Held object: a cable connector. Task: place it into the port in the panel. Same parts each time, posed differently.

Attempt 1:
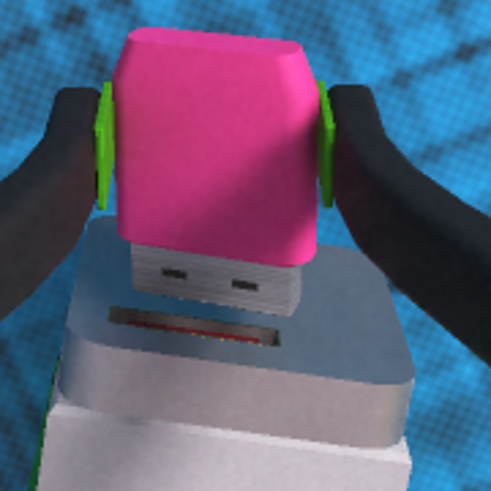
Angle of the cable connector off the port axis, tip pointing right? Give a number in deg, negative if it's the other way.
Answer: 9
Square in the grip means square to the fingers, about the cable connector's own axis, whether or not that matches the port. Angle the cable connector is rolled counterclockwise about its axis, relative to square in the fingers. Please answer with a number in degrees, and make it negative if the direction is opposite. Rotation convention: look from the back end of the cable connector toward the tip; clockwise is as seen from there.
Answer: -21
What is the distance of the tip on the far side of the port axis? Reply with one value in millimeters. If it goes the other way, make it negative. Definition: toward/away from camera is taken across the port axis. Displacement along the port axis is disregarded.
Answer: 0.4
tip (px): [215, 296]
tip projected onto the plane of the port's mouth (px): [210, 327]

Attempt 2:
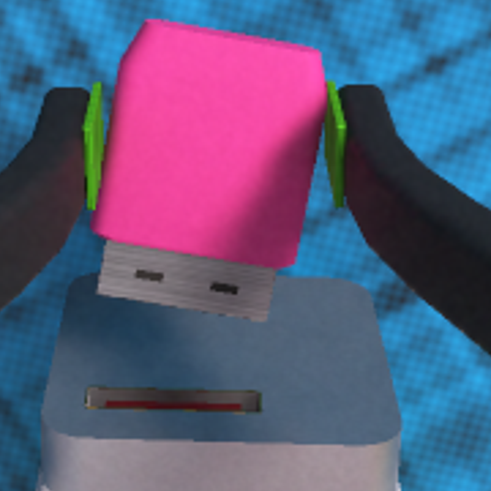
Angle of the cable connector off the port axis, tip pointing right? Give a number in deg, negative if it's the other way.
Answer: -9
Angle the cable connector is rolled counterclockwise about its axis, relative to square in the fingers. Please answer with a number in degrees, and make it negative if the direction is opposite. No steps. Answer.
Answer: 3
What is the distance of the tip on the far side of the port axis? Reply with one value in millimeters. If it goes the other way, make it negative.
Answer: 2.6
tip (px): [181, 302]
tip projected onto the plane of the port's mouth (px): [178, 390]

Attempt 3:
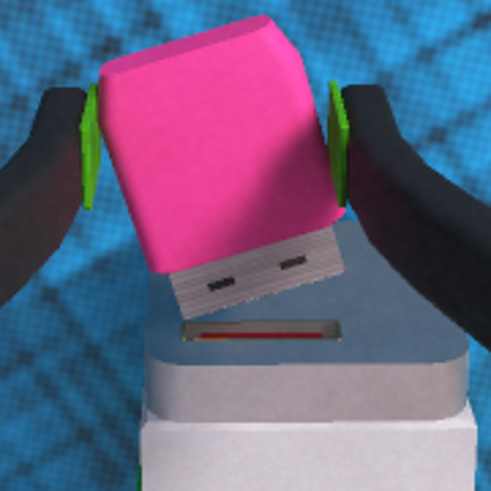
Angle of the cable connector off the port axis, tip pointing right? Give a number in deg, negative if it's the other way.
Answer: 16
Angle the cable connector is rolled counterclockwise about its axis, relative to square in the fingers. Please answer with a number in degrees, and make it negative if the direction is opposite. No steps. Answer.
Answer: 4
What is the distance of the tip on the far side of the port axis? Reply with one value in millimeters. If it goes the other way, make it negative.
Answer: -14.5
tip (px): [263, 288]
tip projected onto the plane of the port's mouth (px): [263, 379]

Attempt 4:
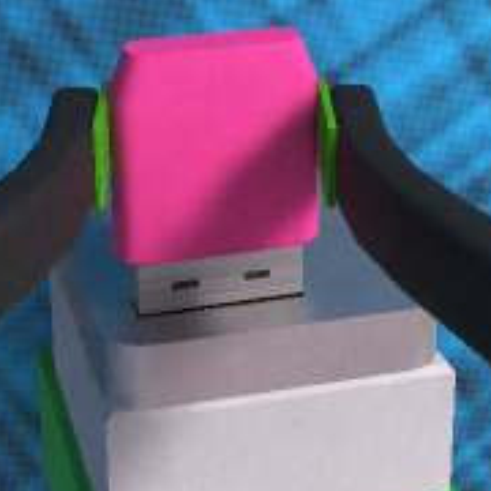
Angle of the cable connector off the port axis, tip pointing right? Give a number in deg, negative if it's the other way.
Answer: 0
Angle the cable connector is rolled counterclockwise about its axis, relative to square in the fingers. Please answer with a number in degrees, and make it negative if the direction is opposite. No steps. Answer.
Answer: 15
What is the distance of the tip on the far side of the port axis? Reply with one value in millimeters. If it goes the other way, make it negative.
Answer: 0.0
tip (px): [217, 296]
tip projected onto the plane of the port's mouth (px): [217, 298]

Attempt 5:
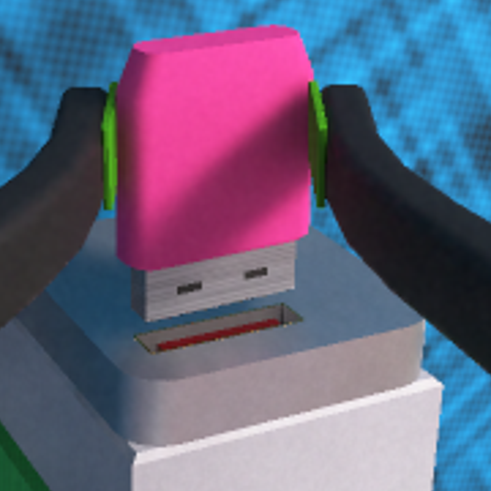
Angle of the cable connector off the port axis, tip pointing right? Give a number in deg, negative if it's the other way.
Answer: 2
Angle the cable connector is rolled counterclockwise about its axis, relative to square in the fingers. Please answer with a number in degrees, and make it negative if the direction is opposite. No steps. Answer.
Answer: 29
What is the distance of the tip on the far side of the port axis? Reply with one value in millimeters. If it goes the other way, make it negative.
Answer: 1.8
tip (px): [213, 299]
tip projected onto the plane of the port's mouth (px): [212, 321]

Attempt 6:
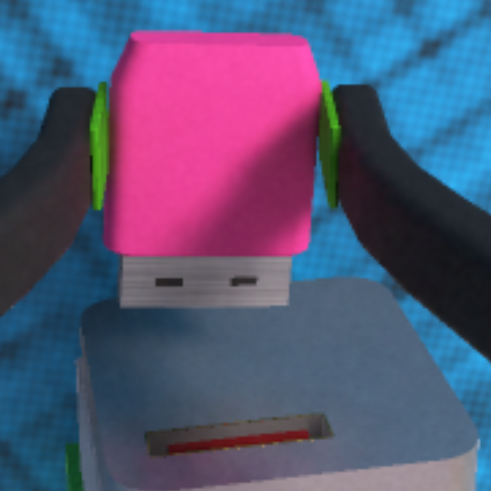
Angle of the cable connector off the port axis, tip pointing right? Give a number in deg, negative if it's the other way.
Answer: -4
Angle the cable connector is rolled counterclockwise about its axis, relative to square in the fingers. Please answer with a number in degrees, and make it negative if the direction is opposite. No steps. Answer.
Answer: 9
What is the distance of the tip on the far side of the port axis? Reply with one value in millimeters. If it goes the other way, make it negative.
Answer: 15.9
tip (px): [202, 299]
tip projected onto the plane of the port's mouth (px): [203, 371]

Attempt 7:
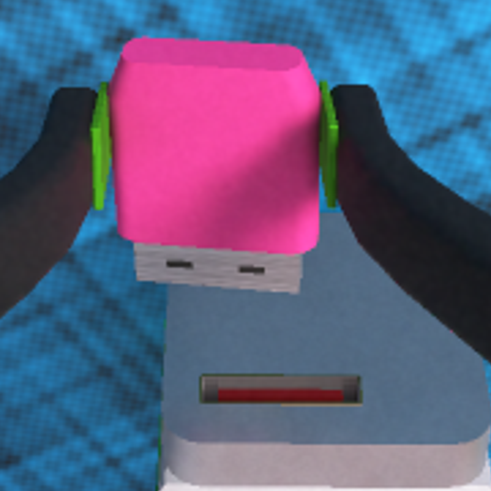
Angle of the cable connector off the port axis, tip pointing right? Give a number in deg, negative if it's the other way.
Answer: 1
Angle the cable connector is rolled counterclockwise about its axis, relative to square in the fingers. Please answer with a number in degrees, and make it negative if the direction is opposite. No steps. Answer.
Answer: -9
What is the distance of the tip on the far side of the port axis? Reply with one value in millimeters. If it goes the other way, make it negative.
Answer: 2.9
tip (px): [219, 276]
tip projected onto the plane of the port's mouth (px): [220, 374]

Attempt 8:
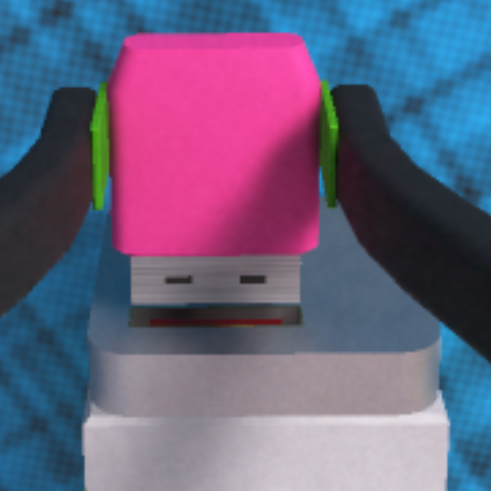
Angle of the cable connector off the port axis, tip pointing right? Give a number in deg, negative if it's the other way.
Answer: 0
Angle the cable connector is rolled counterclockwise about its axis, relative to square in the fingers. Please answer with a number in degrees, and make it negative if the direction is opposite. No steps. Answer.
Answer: 0
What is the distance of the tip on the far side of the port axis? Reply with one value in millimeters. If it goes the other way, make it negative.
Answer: 0.0
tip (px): [215, 296]
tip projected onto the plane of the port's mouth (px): [215, 316]
